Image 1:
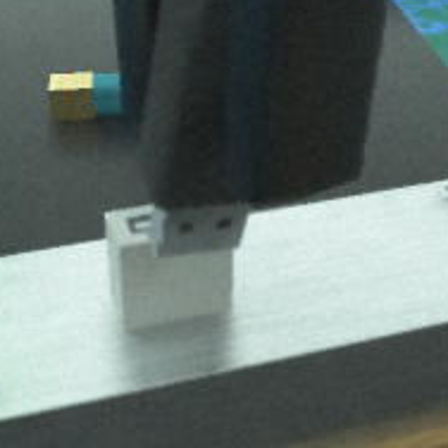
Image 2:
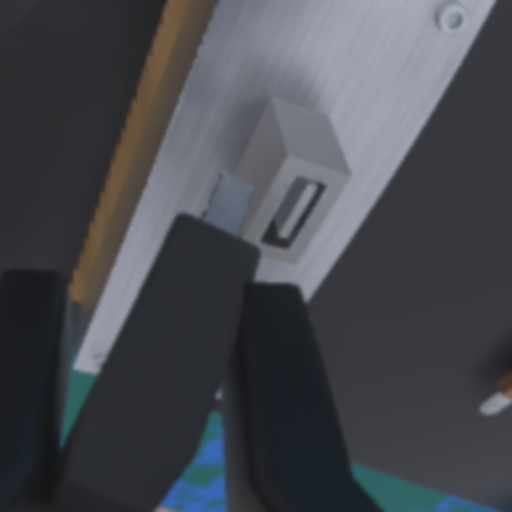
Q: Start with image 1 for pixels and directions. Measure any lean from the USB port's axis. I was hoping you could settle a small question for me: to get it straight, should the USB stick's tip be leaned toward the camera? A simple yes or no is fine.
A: Yes

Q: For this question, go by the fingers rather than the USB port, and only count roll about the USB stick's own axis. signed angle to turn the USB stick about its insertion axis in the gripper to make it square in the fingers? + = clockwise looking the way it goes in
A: -14°

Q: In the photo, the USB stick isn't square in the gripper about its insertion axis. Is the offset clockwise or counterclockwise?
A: Clockwise

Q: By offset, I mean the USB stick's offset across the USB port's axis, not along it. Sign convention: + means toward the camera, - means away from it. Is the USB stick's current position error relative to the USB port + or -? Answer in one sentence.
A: The error is +.

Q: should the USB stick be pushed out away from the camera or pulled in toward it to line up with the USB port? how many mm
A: pushed out away from the camera, 9.6 mm

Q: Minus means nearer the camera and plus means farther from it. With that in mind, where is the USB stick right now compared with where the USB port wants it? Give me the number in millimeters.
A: -9.6 mm

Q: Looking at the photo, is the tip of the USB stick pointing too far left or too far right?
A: It's pointing too far left.

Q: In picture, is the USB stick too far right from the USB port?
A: Yes

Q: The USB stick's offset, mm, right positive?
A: 3.5 mm
